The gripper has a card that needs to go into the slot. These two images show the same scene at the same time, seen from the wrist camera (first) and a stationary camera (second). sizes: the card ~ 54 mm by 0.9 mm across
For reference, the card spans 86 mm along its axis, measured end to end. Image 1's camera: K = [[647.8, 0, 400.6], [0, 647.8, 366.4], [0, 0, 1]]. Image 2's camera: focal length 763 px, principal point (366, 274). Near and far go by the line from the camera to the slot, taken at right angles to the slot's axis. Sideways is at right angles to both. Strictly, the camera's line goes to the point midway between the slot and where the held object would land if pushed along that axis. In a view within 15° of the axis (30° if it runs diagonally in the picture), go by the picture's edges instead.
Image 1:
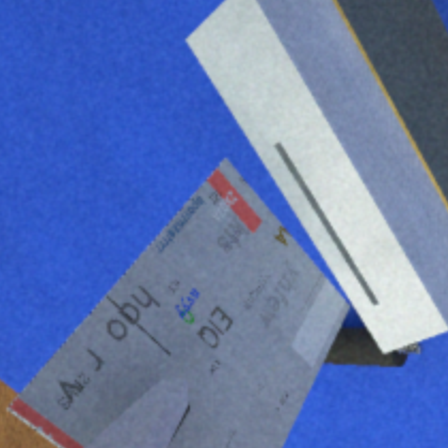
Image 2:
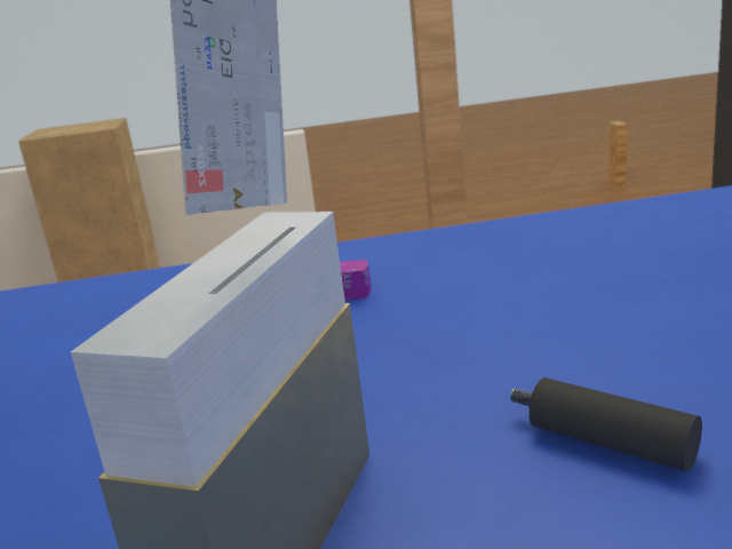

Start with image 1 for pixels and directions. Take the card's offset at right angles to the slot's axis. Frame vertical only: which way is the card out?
Toward the top
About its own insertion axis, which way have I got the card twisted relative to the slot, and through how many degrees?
Clockwise, through 3 degrees.
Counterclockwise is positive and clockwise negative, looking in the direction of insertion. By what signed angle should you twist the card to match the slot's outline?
+3°
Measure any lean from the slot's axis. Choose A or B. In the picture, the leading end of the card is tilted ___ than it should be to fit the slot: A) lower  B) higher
B
